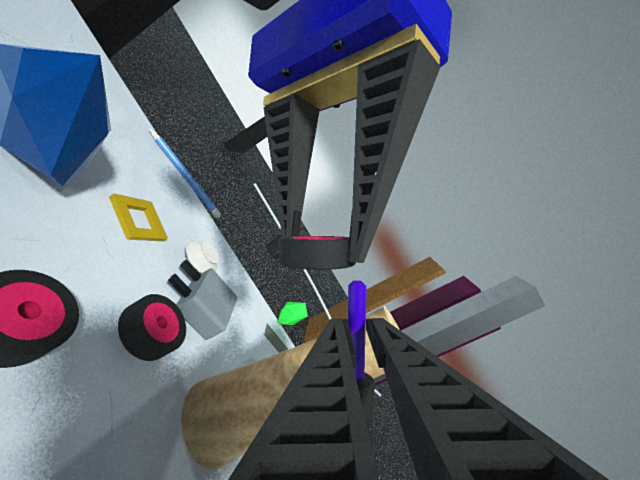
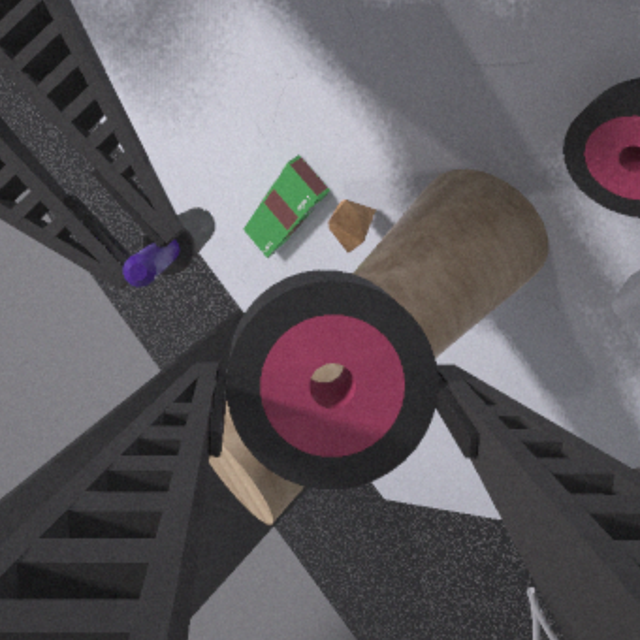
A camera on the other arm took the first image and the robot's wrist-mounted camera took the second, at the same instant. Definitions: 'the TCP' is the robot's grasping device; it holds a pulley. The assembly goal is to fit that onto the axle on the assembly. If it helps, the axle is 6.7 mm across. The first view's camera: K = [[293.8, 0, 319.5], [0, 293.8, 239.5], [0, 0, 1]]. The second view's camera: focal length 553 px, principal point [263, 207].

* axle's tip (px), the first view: [357, 281]
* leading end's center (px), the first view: [317, 263]
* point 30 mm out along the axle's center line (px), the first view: [358, 199]
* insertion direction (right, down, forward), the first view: [-0.01, 1.00, 0.07]
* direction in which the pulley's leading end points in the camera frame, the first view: [-0.01, 1.00, 0.07]
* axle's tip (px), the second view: [138, 272]
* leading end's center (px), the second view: [323, 362]
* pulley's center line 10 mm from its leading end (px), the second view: [330, 380]
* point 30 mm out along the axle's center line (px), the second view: [94, 306]
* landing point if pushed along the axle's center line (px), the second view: [323, 361]
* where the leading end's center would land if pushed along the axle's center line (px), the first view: [317, 265]
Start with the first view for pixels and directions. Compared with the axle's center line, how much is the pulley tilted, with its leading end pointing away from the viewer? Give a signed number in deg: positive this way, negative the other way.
0.0
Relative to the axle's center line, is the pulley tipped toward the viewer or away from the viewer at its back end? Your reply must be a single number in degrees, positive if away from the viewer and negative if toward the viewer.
0.0
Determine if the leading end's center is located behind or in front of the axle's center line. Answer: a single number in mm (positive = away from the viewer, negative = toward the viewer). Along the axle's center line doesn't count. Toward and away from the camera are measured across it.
+37.9
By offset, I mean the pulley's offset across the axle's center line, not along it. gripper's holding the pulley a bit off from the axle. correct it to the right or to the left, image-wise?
to the right
